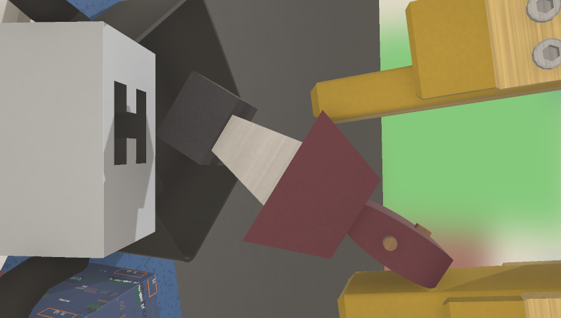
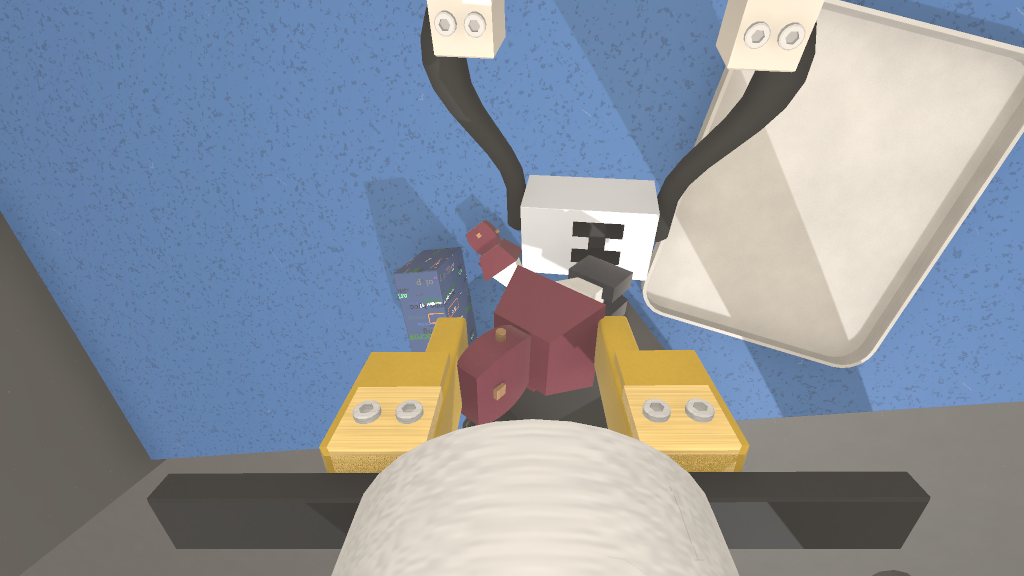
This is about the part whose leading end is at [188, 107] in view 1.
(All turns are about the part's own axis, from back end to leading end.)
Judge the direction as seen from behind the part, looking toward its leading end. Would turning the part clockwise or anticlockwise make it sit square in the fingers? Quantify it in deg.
Anticlockwise, 3°
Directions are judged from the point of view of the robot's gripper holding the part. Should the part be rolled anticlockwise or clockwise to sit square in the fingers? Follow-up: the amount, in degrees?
Anticlockwise, 3°
